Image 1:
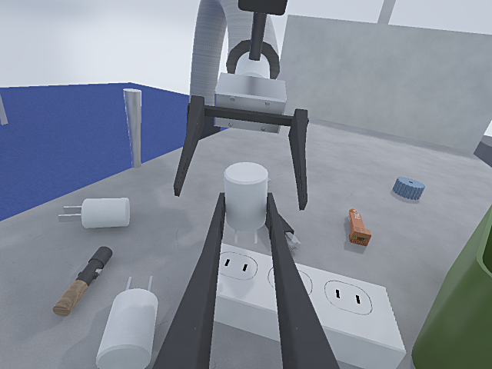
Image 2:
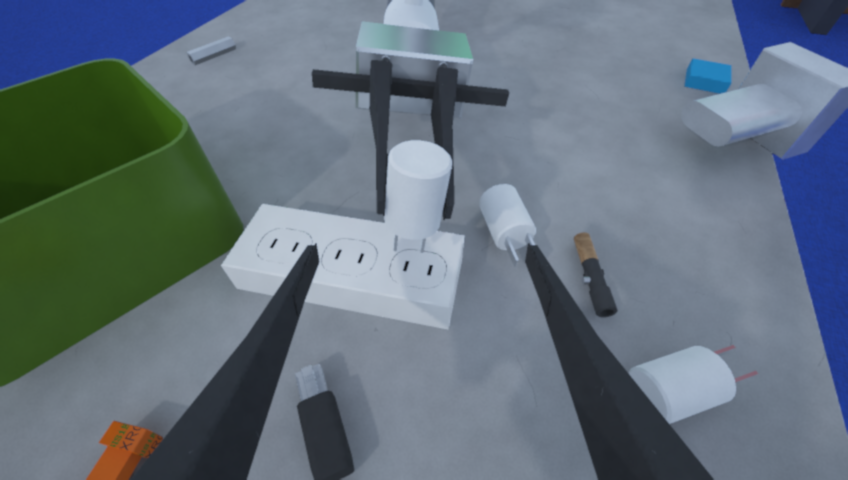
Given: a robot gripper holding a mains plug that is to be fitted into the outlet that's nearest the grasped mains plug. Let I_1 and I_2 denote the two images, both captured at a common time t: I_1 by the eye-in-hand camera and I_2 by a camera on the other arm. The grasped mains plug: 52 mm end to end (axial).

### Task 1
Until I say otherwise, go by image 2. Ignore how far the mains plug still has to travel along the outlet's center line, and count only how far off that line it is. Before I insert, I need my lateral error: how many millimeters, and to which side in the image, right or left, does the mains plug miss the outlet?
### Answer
4.1 mm, left
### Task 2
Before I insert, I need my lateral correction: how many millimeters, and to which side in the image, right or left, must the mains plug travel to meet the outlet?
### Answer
4.1 mm, right
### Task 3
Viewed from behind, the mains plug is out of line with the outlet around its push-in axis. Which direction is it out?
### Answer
Counterclockwise
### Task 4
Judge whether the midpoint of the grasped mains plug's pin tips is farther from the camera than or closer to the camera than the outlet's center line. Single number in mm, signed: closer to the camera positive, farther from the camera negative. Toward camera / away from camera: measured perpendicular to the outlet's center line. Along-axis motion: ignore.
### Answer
2.1
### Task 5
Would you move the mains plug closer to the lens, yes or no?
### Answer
No
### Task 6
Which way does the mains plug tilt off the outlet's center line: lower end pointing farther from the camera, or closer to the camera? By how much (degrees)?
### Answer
Closer, 4.3 degrees
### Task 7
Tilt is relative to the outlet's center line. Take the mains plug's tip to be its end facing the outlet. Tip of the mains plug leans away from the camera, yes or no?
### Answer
No
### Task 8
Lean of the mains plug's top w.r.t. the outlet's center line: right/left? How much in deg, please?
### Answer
Right, 8.0 degrees
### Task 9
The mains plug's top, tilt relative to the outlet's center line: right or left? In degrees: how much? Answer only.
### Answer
Right, 8.0 degrees
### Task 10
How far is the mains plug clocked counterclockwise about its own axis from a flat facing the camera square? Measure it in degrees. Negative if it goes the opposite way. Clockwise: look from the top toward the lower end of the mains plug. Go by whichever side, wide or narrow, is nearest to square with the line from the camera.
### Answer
6.0
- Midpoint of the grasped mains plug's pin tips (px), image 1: (246, 240)
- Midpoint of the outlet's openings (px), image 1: (236, 265)
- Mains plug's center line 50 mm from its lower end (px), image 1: (246, 173)
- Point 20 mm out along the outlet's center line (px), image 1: (239, 242)
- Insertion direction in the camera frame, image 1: [-0.14, 0.89, 0.44]
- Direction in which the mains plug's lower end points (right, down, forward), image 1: [0.00, 0.86, 0.52]
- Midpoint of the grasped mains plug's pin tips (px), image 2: (408, 247)
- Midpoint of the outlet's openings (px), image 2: (417, 268)
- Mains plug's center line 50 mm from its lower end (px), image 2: (420, 160)
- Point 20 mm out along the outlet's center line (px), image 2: (416, 243)
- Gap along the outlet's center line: 20.1 mm
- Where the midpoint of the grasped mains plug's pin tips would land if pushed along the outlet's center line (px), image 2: (410, 271)
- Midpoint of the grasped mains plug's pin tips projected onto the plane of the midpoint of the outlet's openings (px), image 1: (242, 263)
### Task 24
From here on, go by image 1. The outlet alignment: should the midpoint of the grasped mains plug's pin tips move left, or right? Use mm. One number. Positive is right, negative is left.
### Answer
-3.8
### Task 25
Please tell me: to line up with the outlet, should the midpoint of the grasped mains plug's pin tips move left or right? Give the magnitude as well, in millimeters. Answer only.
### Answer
Left, 3.8 mm
